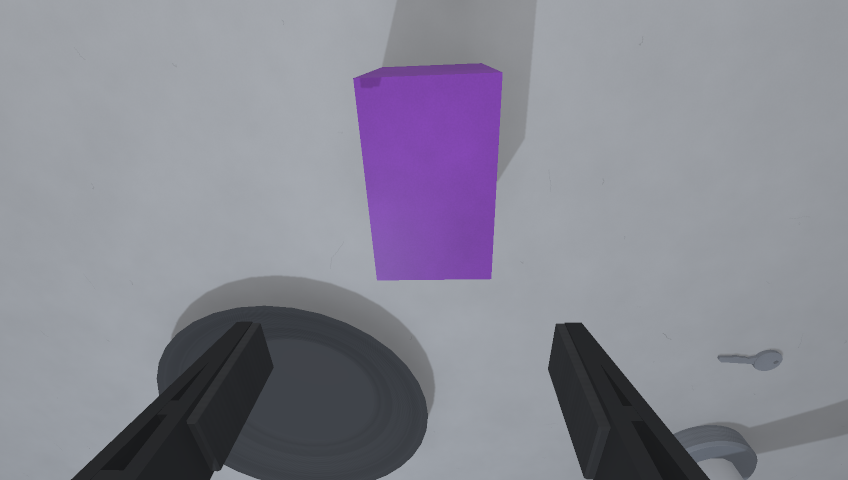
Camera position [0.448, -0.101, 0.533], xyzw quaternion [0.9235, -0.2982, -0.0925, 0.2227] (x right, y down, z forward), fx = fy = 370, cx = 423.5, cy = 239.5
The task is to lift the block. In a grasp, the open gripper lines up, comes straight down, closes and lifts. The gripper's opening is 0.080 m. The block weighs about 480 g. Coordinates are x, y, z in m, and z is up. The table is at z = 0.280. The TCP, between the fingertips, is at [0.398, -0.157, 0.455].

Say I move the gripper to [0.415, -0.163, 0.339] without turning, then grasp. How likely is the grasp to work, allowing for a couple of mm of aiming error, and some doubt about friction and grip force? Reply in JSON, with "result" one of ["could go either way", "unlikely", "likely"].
{"result": "unlikely"}

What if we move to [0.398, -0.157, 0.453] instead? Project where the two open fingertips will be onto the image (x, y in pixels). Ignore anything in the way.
[271, 339] and [550, 341]

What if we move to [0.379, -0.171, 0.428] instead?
[289, 338] and [502, 339]

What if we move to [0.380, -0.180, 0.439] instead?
[300, 375] and [524, 377]

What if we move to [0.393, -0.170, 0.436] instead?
[308, 337] and [541, 338]

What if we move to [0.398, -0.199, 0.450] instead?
[365, 411] and [606, 414]

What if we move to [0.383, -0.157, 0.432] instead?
[266, 316] and [495, 317]

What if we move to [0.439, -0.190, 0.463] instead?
[451, 379] and [767, 382]

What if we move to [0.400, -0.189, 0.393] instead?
[376, 289] and [551, 288]
